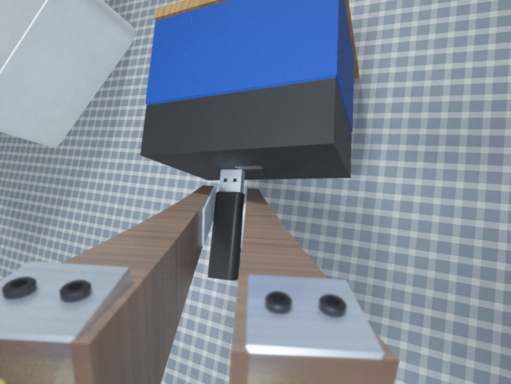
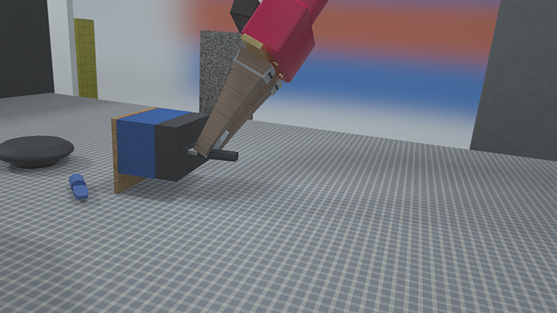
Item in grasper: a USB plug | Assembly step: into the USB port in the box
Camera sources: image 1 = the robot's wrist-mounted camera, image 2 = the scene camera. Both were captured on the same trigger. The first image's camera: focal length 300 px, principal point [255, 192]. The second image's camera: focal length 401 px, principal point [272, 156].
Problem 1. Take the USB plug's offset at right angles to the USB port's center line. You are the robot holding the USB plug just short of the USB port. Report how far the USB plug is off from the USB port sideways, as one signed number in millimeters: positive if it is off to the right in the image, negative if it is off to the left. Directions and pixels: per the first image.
-7.9 mm

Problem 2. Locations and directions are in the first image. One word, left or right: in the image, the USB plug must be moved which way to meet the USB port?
right

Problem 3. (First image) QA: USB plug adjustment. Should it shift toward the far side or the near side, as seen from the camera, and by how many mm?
Near side, 7.6 mm
